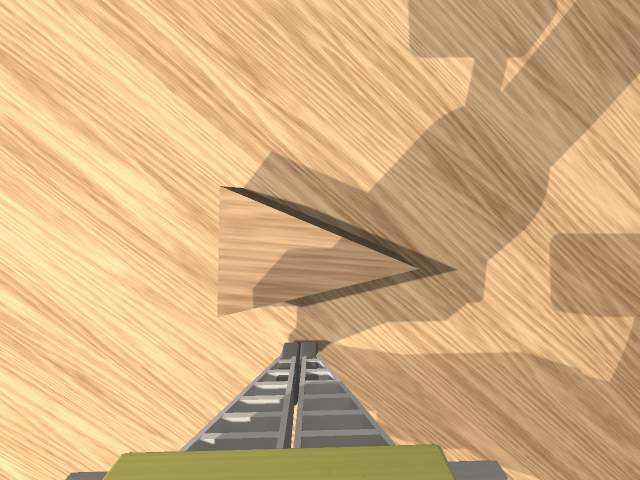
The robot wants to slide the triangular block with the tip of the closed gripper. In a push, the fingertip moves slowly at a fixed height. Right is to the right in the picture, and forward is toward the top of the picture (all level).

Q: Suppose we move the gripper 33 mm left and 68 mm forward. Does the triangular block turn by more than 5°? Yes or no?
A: Yes
